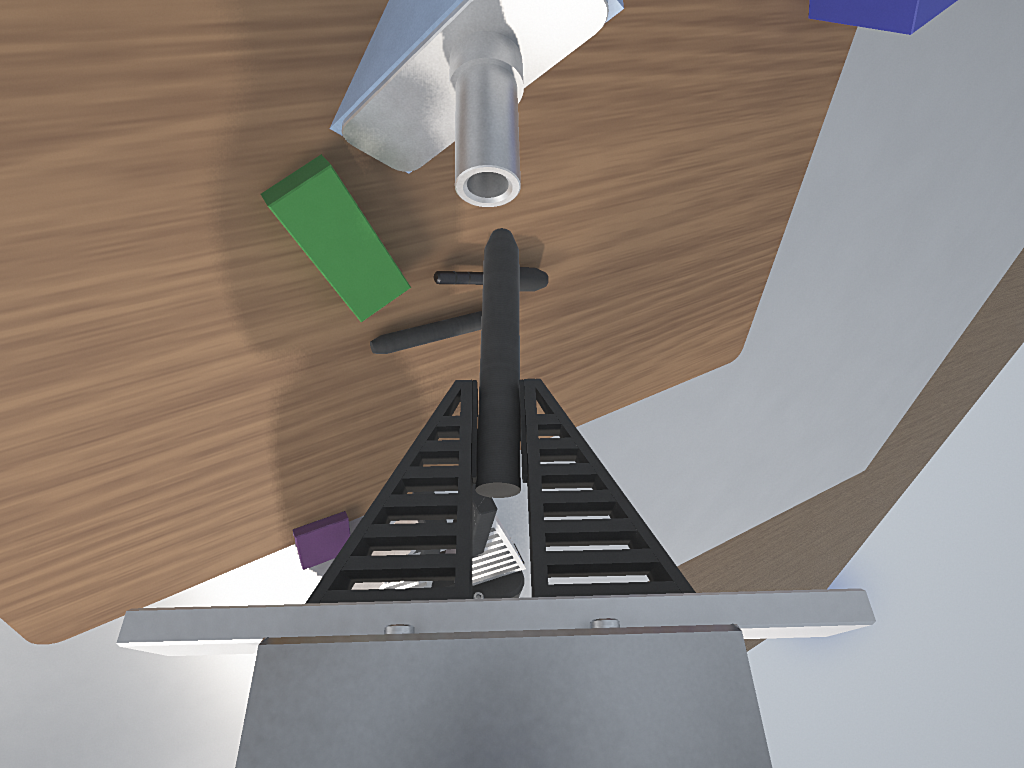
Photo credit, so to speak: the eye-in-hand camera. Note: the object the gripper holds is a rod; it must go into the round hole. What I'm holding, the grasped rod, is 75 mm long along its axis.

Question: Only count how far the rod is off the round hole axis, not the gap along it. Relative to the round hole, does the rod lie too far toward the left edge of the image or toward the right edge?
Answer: It lies too far toward the right edge.

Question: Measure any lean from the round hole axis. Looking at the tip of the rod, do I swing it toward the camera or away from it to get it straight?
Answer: Toward

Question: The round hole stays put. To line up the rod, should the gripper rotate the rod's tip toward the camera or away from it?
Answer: Rotate the tip 13.1° toward the camera.

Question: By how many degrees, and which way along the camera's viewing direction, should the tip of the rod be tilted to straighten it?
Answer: 13.1° toward the camera

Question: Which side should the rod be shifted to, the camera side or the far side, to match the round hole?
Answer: The far side, 4 mm.

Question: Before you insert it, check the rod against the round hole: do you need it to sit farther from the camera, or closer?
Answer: Farther

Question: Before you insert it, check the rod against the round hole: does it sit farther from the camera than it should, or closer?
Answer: Closer

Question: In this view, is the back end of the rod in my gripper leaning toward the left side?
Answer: Yes
